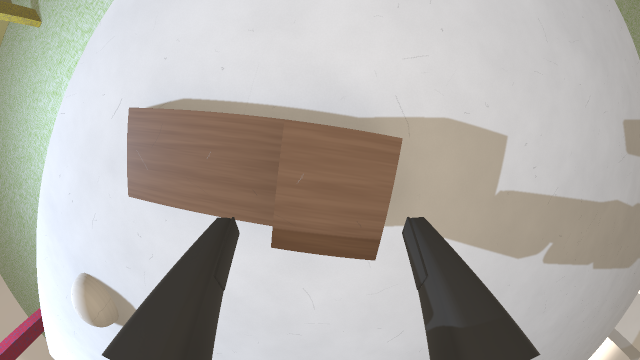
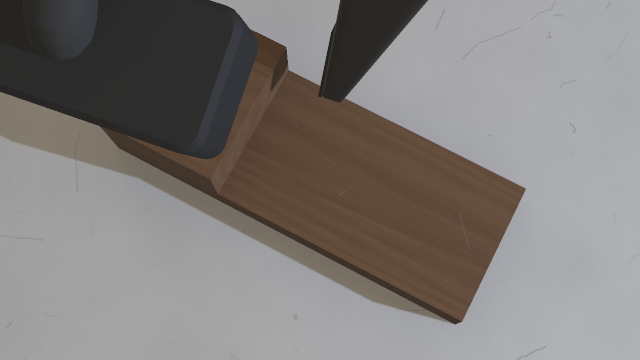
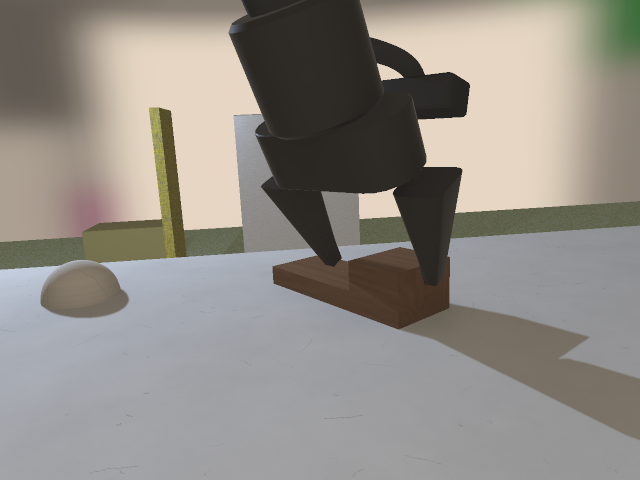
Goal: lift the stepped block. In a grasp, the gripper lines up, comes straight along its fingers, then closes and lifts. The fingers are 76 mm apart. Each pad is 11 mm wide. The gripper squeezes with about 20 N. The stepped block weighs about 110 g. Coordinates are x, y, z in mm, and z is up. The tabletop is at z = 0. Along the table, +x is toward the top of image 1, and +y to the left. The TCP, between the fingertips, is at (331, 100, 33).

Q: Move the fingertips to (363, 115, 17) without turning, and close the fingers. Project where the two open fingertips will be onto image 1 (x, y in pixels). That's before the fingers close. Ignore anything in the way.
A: (213, 153) and (368, 151)

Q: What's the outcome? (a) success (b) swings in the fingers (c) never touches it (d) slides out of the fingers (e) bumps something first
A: e

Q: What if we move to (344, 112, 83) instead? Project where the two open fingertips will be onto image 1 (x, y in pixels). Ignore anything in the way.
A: (144, 250) and (426, 259)
